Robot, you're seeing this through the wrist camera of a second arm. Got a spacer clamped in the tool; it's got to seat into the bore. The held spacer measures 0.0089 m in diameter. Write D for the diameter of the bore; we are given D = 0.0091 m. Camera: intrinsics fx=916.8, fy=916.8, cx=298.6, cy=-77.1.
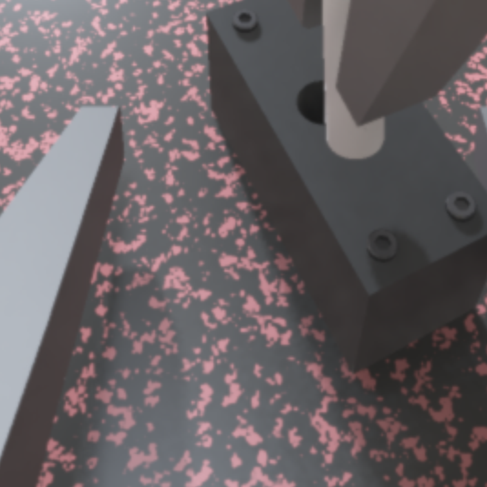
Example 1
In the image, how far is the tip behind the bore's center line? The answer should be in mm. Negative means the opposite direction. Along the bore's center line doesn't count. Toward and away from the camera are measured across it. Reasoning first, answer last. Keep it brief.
Tip at [355, 136], bore at [322, 102]
Gap along the axis ≈ 9.3 mm
Pushed straight in, it lands at [350, 167]
Its miss has a component of 61.3 px toward the viewer
Scale that way ≈ 5.13 px/mm
Offset = 61.3 / 5.13 = 11.9 mm
=> -11.9
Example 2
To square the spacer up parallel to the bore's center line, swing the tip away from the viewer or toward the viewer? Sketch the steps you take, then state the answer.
If it were straight, the spacer would be seen about 33° from end-on
It's seen about 41° from end-on
Its upper end leans 41 - 33 = 8° away from the viewer, so its tip points toward the viewer
=> Away
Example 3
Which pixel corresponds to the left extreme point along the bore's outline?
[296, 99]
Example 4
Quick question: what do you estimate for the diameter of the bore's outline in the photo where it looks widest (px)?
53 px
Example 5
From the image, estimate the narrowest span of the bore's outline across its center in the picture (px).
44 px
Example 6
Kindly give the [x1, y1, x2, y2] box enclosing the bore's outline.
[296, 80, 349, 124]
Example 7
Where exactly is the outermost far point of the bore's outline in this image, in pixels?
[325, 80]
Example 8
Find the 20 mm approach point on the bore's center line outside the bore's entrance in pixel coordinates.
[329, 28]
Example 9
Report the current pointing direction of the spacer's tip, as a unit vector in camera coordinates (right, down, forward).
[0.04, 0.81, 0.58]
